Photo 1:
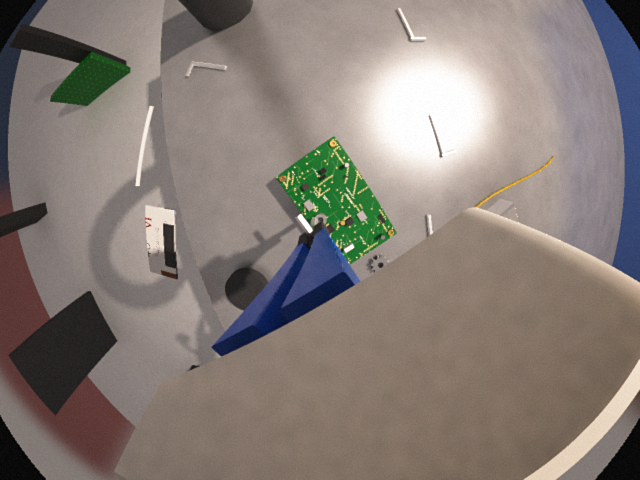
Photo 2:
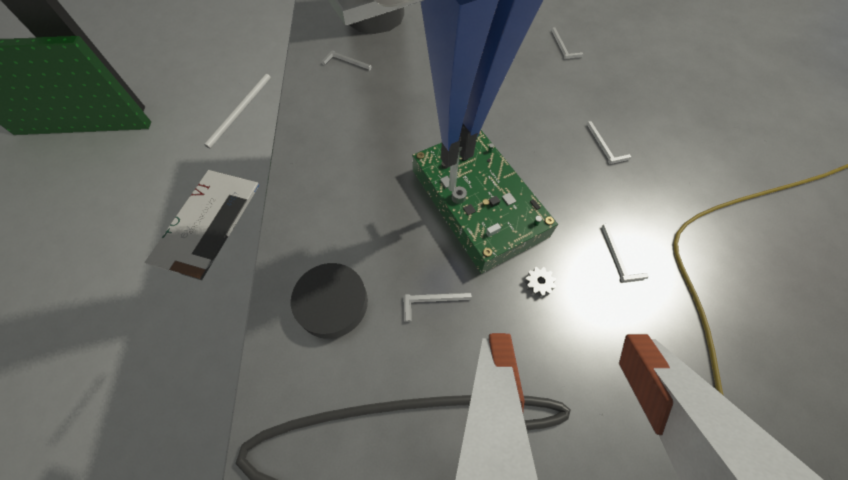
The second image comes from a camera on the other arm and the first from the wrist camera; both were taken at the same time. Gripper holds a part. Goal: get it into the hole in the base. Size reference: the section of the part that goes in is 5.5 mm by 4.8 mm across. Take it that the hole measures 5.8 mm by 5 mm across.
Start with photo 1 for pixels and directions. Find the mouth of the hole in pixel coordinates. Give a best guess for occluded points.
(320, 220)
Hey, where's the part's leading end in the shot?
(313, 219)
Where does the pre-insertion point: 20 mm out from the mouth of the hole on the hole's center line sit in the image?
(320, 225)
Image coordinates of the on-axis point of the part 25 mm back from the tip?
(313, 226)
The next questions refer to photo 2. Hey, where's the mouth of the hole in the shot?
(459, 192)
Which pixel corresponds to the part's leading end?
(451, 188)
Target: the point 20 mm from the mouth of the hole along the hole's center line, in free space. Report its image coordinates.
(461, 177)
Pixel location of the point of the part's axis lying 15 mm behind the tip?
(453, 177)
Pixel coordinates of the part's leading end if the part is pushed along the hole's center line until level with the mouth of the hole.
(451, 190)
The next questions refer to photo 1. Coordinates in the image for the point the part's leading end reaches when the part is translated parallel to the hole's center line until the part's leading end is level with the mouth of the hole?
(313, 219)
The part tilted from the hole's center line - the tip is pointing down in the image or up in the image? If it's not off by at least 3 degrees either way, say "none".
none
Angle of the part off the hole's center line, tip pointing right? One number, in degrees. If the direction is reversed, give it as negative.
0
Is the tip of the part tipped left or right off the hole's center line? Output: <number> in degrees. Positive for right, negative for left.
0
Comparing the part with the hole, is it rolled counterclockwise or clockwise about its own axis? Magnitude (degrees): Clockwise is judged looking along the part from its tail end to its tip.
Unclear from this view: somewhere between 16 degrees clockwise and 25 degrees counterclockwise. A closer look or another angle would help.
